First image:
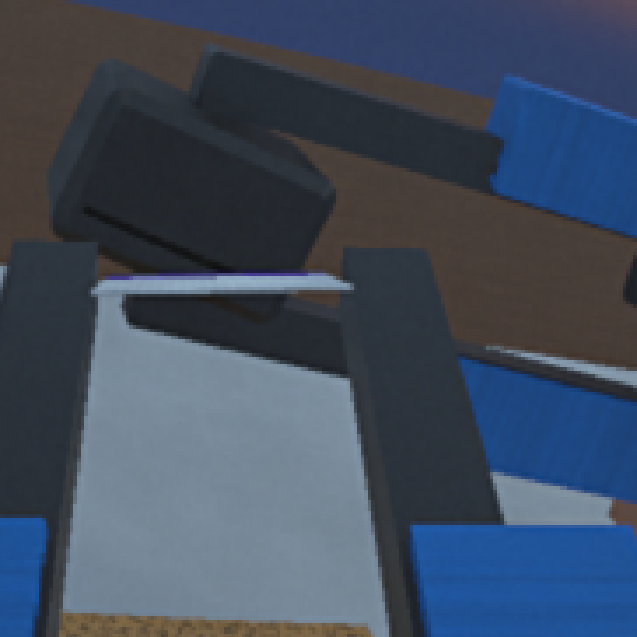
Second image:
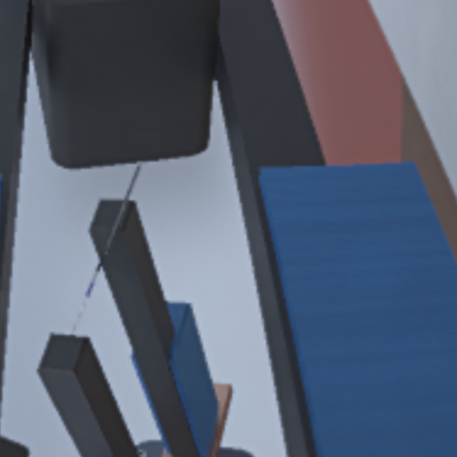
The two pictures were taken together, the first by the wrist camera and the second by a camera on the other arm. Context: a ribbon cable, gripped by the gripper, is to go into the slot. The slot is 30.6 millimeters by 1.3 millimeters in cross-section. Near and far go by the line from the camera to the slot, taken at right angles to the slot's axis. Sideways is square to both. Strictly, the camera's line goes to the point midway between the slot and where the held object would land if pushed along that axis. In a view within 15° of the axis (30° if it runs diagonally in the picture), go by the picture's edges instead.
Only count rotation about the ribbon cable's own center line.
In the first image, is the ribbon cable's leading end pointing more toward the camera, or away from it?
away
